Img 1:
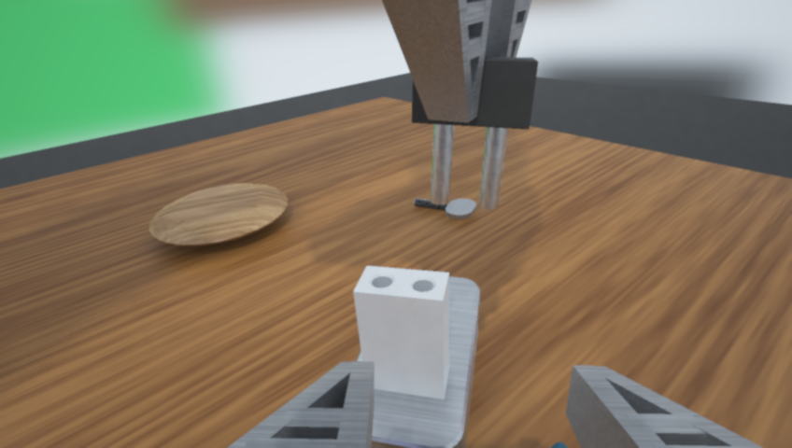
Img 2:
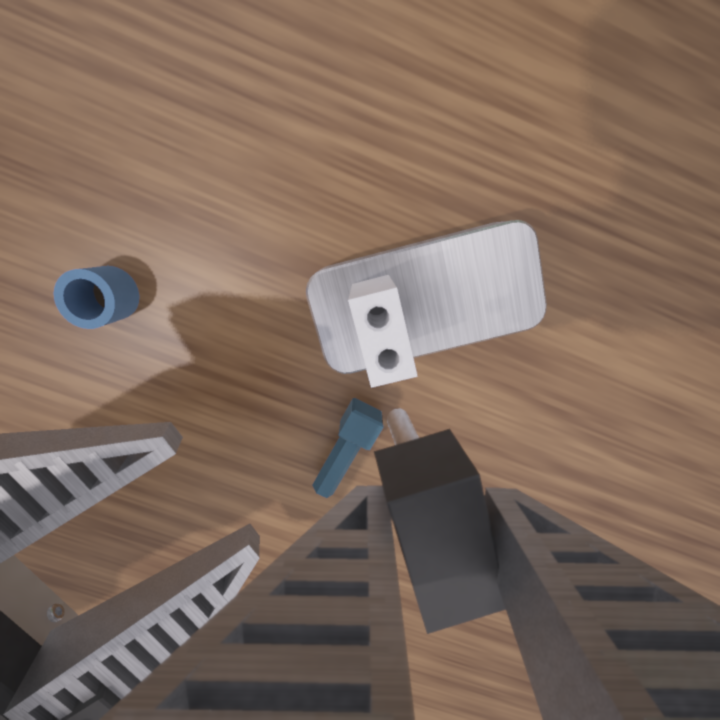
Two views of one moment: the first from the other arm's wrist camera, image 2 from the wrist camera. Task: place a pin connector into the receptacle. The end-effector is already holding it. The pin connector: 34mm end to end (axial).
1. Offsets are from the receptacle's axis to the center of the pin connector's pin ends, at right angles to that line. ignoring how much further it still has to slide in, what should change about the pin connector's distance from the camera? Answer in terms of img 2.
make it closer
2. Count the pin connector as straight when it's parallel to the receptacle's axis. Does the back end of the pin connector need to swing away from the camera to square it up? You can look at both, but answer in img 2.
No
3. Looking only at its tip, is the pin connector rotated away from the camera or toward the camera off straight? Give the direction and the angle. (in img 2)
Toward the camera, 3°
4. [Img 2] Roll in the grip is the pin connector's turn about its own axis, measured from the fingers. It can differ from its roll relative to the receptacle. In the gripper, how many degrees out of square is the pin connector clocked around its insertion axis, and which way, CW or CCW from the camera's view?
16° CCW
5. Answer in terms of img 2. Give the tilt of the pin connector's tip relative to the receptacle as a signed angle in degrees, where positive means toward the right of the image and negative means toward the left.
-6°
